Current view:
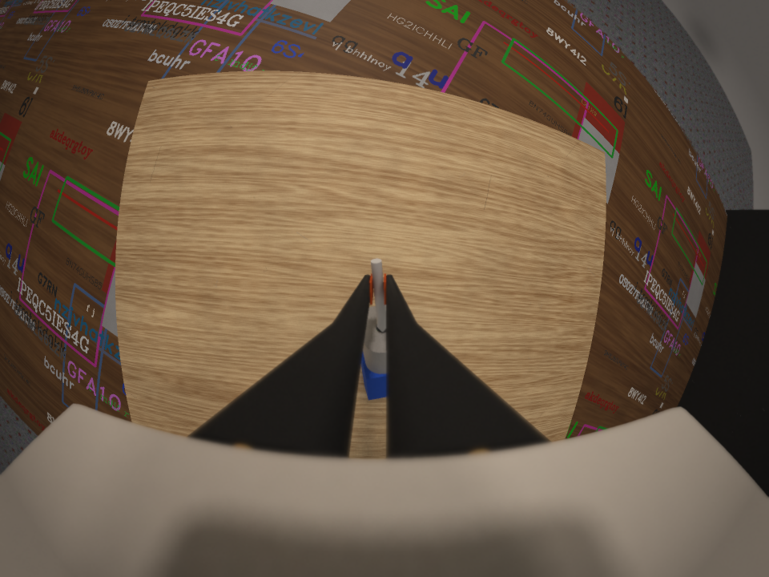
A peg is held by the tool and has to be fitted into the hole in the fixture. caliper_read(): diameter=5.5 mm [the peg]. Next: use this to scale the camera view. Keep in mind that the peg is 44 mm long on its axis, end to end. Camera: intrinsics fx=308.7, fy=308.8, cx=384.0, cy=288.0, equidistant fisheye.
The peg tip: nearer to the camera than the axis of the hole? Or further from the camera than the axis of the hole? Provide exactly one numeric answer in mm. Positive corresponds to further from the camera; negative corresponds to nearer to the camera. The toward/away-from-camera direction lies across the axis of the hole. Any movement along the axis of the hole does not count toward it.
-2.8

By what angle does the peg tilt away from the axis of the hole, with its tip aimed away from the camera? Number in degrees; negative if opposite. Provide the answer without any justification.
-8.8

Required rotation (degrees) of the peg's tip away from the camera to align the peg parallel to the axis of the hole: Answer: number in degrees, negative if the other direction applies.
8.8
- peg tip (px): (382,330)
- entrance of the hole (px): (382,327)
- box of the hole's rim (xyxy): [376, 323, 389, 332]
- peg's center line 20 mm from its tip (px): (379,301)
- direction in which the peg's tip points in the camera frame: [0.07, 0.86, 0.50]

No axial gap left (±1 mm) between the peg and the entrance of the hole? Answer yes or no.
yes
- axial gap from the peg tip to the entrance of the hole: 0.3 mm
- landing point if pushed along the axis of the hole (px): (382,331)
